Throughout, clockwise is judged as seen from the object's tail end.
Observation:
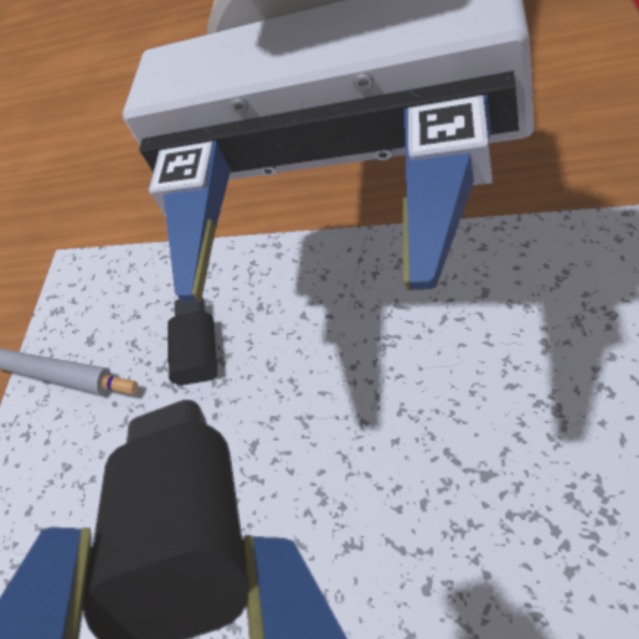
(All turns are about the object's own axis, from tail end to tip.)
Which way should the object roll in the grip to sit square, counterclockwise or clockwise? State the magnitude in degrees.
24.5° clockwise

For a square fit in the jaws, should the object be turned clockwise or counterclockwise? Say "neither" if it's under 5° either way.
Clockwise
